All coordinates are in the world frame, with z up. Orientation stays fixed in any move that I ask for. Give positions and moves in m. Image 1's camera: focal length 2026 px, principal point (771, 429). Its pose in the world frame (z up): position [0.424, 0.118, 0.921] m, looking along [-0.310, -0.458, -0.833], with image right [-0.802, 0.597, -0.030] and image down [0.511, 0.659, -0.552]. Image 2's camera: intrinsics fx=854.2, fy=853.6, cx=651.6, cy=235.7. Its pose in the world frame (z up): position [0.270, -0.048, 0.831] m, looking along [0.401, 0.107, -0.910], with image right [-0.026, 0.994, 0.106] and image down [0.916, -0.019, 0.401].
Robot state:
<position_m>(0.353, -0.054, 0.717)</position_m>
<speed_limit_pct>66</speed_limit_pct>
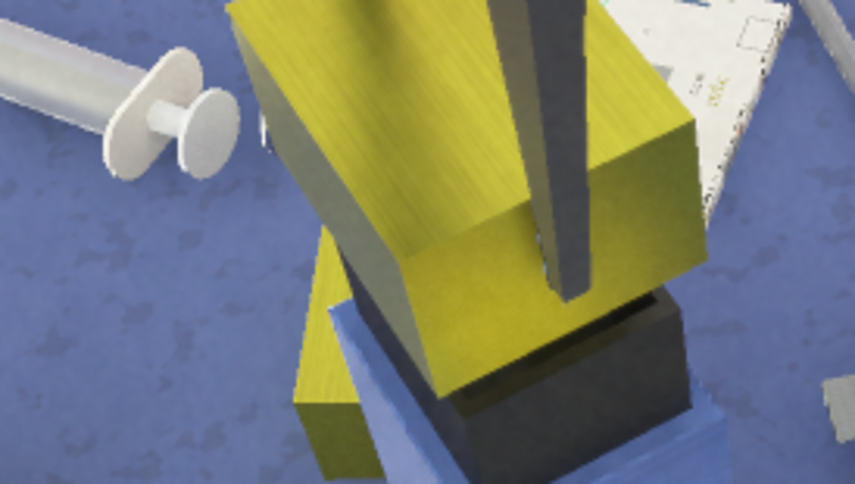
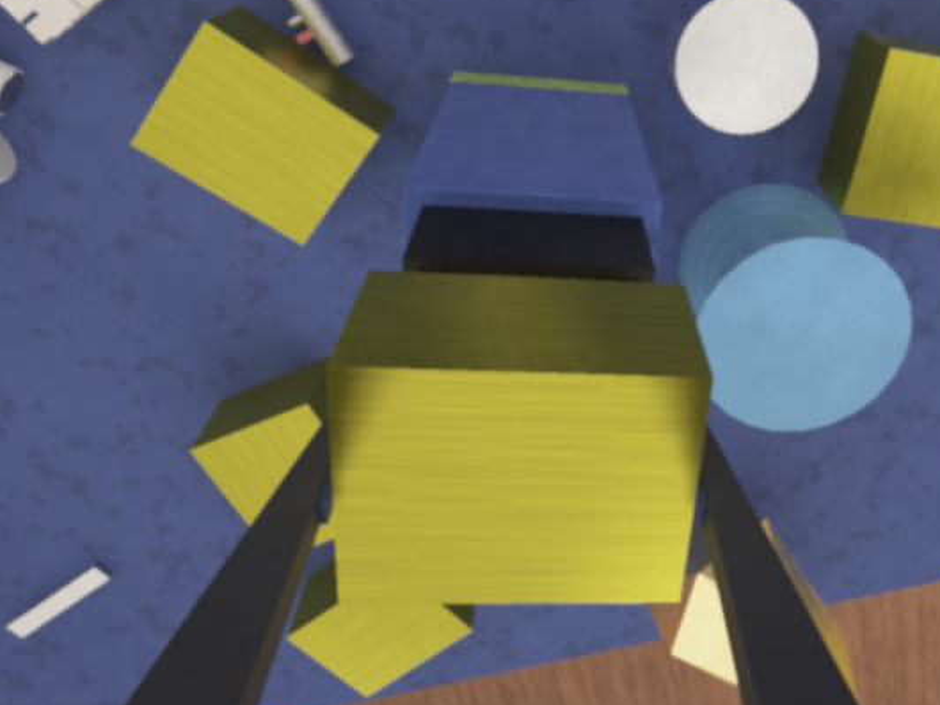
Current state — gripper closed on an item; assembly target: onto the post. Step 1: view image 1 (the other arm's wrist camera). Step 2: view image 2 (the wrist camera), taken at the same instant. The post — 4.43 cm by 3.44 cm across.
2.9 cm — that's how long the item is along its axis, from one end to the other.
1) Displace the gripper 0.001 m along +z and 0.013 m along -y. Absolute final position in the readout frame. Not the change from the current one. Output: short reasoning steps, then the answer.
Now at (0.353, -0.054, 0.717)
Move by (0.000, -0.013, 0.001)
x: 0.353 + 0.000 = 0.353
y: -0.054 - 0.013 = -0.067
z: 0.717 + 0.001 = 0.718
So: (0.353, -0.067, 0.718)
